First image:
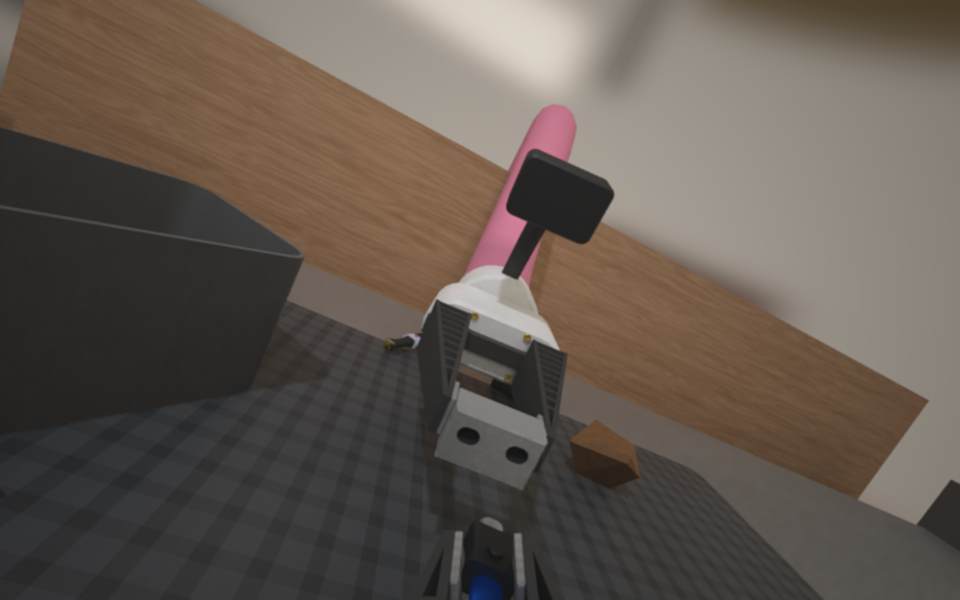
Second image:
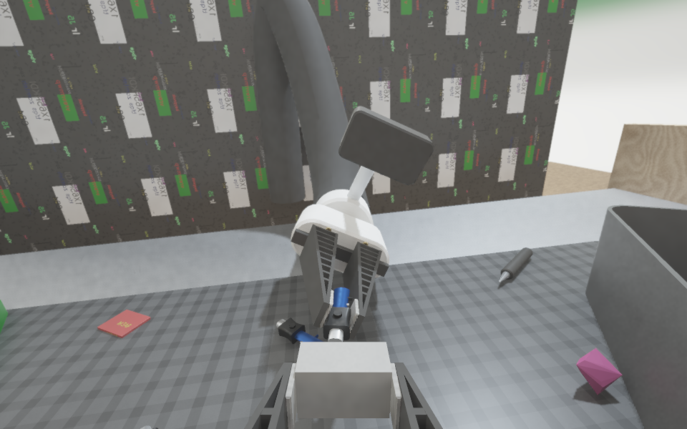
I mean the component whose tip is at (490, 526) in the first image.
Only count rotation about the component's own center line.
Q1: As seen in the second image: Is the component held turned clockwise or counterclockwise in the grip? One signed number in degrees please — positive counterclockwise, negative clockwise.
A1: 23

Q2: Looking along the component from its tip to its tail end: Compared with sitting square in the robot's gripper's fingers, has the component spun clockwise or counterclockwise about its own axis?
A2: counterclockwise

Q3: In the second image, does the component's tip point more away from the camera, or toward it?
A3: toward

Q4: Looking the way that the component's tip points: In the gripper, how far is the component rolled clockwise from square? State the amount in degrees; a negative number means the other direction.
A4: 23

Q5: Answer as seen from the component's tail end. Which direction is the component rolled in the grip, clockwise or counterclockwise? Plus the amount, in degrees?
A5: clockwise, 23°
